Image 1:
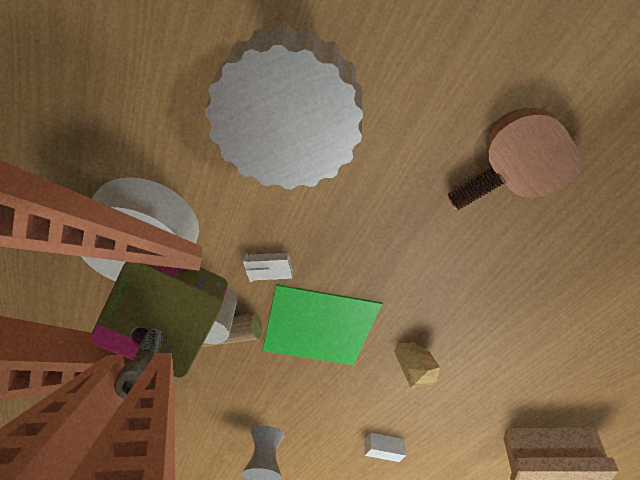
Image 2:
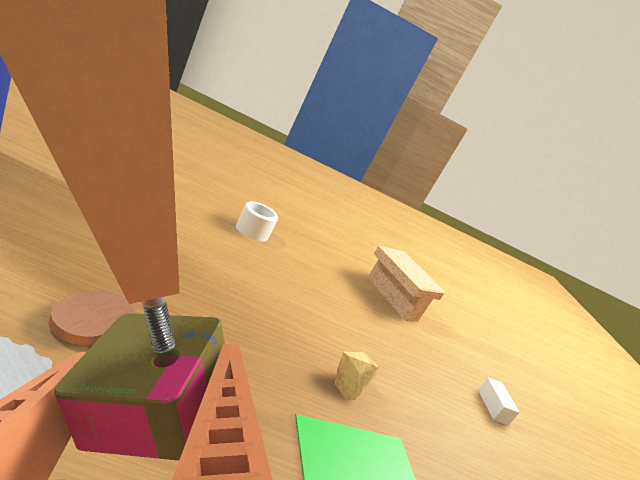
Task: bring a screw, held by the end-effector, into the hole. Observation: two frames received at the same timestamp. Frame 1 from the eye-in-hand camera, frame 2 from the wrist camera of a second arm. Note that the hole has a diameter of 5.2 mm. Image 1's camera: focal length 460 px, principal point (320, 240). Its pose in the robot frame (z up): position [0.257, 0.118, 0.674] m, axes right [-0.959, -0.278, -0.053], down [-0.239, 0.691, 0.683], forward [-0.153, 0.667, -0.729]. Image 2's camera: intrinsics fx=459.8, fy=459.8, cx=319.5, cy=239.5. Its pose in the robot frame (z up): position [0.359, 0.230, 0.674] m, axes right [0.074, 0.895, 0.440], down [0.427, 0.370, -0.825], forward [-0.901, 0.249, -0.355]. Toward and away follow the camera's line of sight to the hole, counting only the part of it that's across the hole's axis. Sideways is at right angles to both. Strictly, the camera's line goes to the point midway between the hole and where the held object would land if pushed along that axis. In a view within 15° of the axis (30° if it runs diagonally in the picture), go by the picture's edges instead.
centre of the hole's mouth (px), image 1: (141, 336)
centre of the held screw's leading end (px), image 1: (155, 336)
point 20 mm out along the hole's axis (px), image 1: (116, 376)
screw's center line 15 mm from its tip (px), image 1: (141, 365)
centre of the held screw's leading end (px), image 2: (164, 346)
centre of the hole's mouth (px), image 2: (165, 358)
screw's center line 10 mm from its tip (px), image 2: (155, 308)
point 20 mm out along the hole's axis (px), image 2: (145, 278)
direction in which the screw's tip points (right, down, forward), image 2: [0.05, 0.92, 0.40]
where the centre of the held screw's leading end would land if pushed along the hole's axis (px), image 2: (164, 347)
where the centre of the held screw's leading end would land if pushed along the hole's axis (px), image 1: (155, 336)

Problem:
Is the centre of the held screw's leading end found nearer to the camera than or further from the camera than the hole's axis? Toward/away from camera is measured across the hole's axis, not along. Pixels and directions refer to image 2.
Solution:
further

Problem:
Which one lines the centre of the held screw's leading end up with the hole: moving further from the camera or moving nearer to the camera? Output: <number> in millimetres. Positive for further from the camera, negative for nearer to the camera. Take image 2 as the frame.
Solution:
-4

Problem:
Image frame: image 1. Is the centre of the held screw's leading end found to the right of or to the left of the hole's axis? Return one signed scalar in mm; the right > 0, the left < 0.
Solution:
3

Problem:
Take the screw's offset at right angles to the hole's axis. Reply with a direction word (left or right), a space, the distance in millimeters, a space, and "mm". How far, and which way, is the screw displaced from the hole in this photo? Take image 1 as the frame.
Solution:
right 3 mm

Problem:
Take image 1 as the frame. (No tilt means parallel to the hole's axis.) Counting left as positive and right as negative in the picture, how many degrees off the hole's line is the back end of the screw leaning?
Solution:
-2.2°

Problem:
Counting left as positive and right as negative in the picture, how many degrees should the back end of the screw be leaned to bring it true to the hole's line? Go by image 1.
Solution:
2.2°
